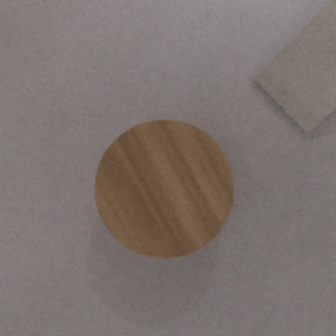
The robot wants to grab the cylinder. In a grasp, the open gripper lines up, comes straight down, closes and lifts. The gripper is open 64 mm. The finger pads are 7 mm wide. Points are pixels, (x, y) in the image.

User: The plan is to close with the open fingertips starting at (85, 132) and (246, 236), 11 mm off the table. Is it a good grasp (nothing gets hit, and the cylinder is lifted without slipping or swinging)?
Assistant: Yes
